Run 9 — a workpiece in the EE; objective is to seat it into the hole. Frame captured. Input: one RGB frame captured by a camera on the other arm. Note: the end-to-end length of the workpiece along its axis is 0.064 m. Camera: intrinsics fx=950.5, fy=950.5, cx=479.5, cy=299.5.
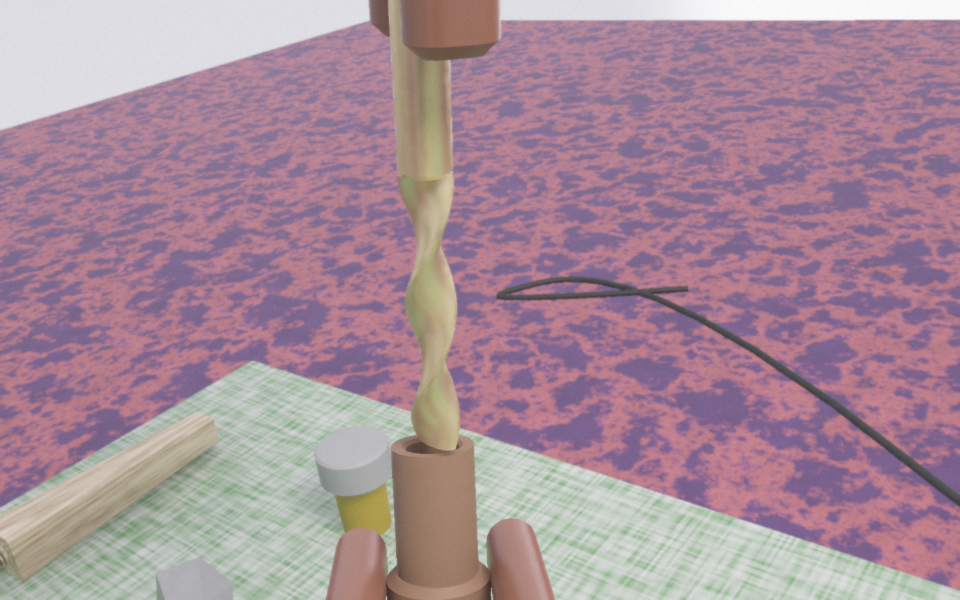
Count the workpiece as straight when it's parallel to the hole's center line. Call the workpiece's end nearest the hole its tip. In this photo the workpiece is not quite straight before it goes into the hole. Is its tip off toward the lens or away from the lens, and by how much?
Away from the lens, 17°
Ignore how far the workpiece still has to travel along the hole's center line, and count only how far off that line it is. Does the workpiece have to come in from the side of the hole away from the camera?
No
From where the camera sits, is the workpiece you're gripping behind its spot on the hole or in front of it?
In front
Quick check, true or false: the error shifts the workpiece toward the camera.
True
